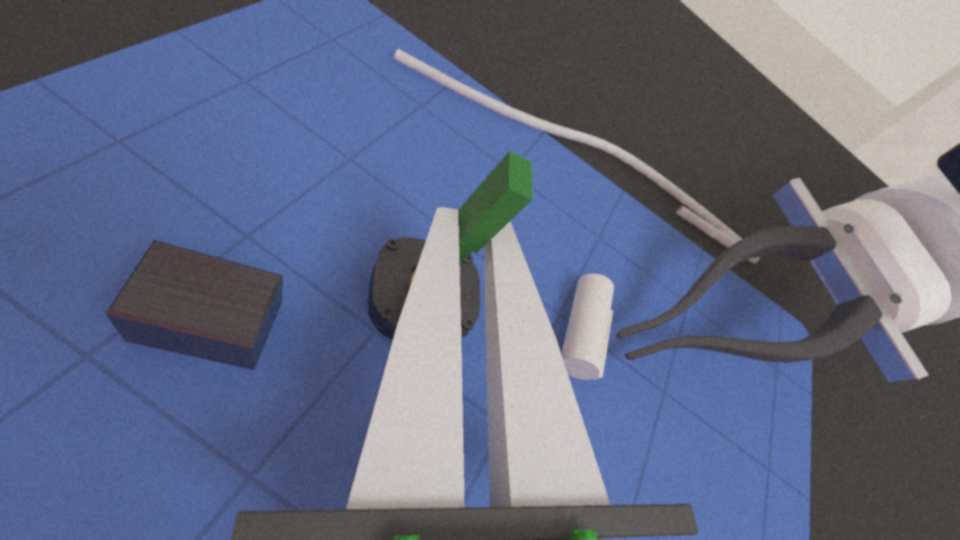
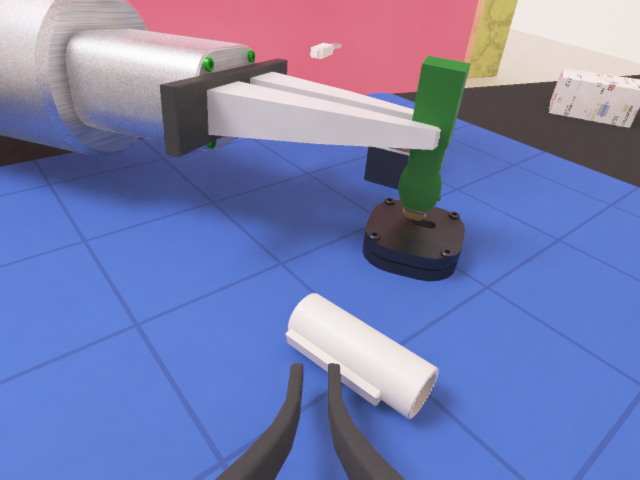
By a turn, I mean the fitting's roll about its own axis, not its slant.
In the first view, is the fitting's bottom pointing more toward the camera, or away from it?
Away
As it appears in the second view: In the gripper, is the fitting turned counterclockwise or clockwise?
Clockwise
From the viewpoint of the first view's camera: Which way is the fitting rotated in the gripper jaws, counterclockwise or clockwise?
Clockwise
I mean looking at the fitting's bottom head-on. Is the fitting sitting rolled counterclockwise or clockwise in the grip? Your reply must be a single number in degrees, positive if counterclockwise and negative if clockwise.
5
